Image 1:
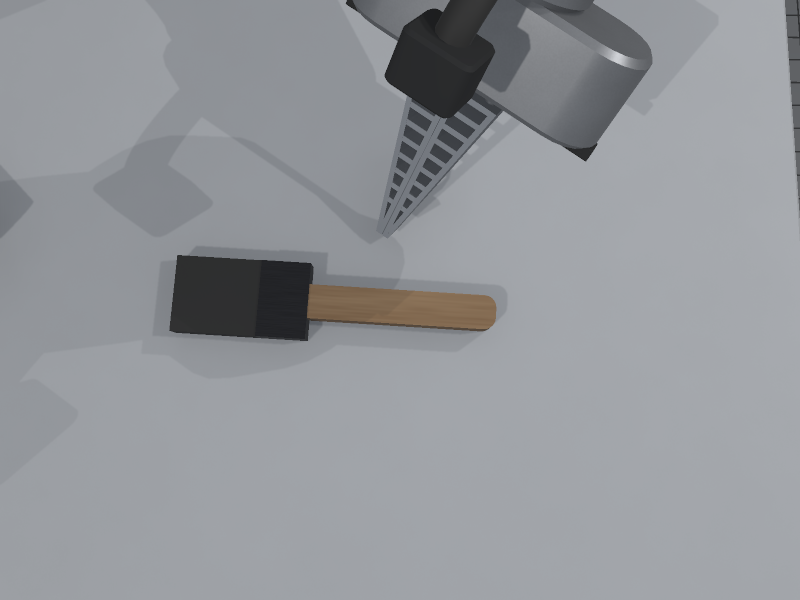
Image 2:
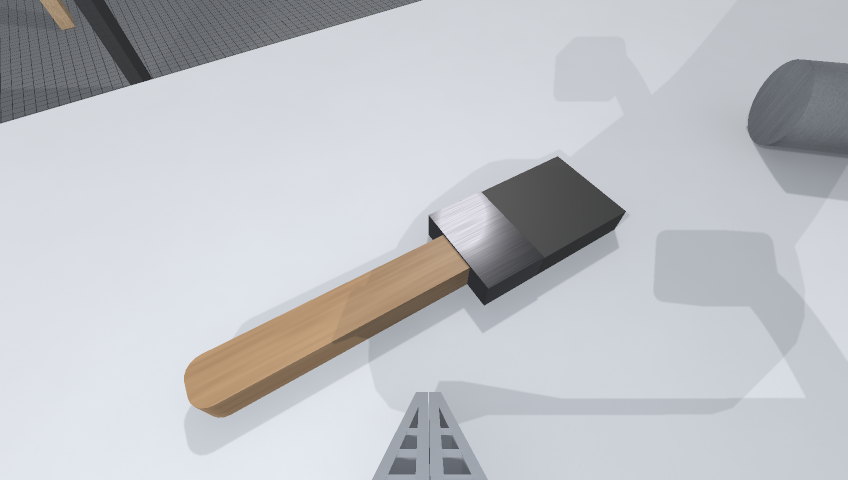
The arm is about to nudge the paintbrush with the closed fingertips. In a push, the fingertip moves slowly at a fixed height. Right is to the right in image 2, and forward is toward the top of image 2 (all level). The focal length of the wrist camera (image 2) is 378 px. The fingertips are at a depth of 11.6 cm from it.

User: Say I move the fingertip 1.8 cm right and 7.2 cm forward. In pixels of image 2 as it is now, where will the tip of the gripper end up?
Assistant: [469, 229]

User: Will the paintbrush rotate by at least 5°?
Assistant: No.

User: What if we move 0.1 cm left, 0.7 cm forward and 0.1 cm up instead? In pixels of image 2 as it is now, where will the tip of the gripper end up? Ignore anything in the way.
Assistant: [424, 388]

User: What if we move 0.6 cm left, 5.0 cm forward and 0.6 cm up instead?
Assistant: [410, 264]
